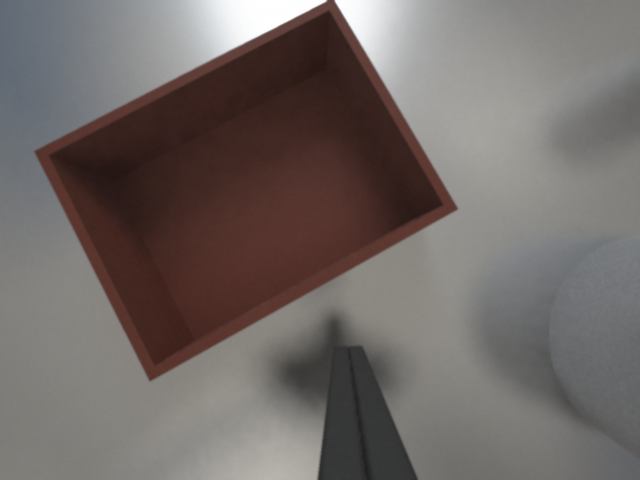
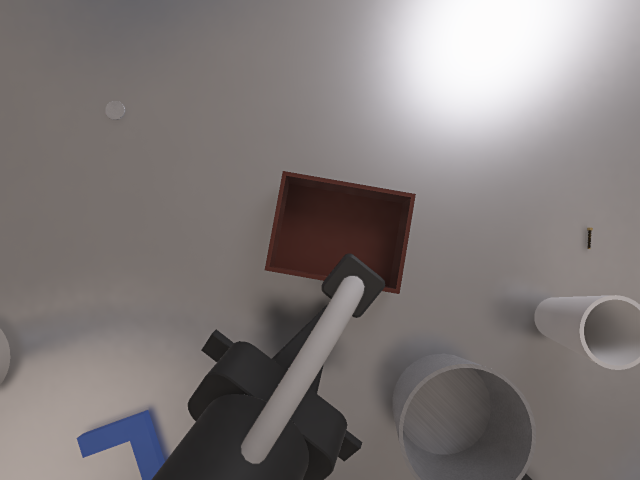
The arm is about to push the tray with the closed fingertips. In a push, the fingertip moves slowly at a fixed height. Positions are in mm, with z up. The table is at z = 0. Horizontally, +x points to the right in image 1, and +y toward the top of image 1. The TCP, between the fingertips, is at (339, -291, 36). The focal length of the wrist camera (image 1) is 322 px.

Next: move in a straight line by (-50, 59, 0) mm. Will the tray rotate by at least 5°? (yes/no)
yes

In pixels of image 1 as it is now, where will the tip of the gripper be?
(217, 202)

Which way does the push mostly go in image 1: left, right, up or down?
up

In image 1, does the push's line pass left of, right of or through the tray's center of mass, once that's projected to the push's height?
Left of it
